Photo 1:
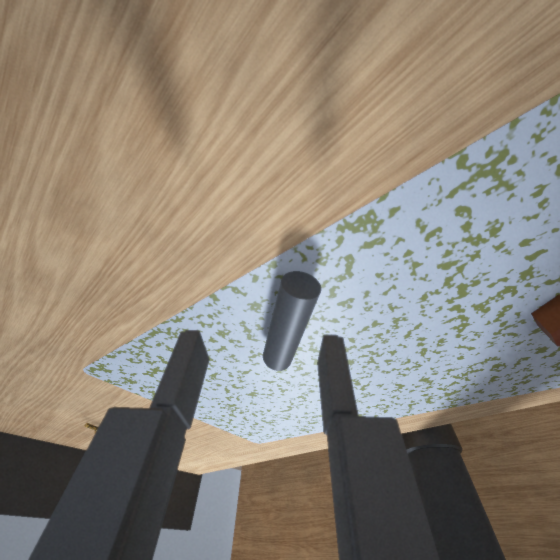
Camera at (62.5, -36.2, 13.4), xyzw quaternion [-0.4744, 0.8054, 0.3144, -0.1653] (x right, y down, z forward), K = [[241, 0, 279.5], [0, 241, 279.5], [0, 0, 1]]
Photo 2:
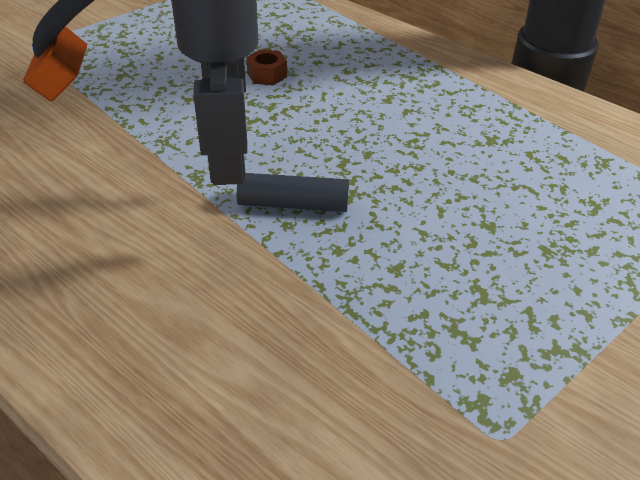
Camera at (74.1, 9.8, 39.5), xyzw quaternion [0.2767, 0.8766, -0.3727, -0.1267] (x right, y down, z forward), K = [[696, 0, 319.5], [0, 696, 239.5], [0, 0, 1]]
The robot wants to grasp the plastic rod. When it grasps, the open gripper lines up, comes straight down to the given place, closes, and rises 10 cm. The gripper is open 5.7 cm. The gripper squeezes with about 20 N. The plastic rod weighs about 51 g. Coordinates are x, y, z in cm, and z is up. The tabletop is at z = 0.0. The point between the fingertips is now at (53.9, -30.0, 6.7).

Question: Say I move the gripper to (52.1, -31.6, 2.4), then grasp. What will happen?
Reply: It slips out of the fingers as they lift.

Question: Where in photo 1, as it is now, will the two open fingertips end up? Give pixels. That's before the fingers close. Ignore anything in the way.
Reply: (260, 296) and (347, 299)
